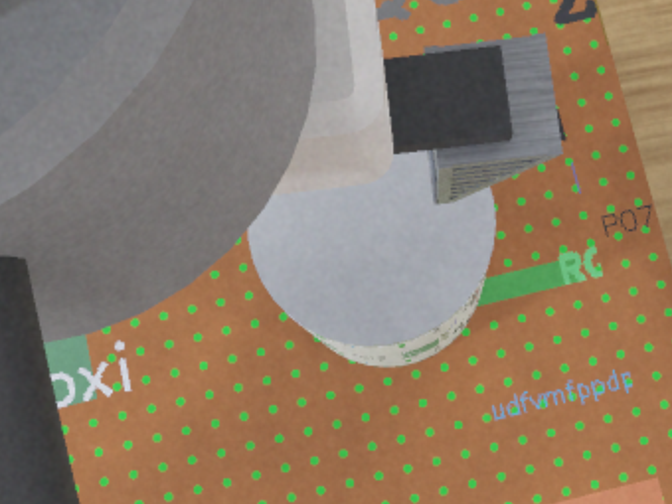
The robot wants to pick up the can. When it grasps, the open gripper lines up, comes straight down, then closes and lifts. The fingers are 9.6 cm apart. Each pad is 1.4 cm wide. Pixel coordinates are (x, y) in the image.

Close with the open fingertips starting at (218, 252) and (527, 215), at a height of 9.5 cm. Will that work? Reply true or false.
true
